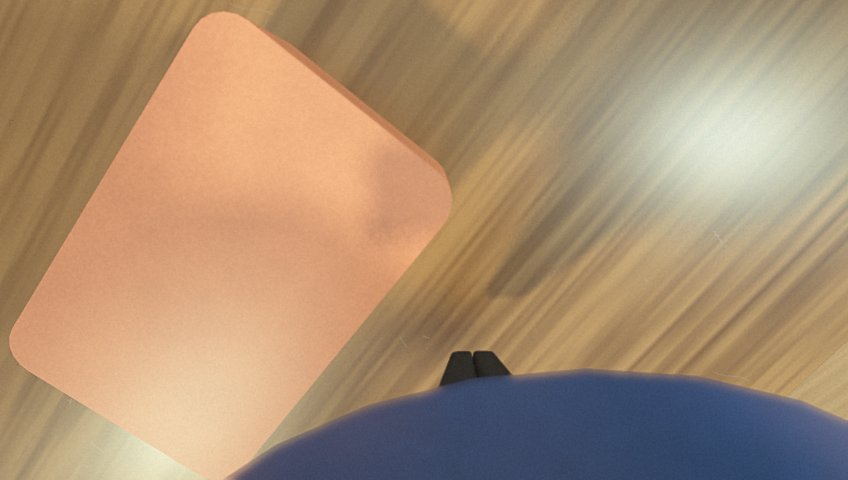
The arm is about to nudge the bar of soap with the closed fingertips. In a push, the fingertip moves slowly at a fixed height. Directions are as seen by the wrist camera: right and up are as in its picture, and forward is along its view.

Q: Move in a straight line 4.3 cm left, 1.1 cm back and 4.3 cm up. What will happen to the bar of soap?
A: It slides, and turns counterclockwise by about 30° (seen from above).
